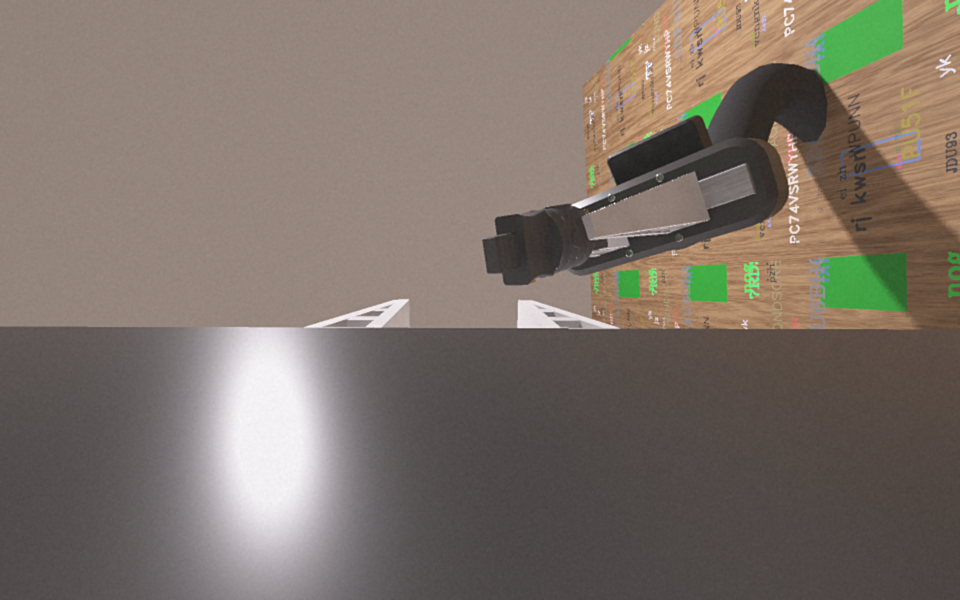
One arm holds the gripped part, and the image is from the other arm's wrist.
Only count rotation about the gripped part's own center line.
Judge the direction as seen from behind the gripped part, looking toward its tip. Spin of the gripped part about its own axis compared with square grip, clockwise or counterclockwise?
counterclockwise
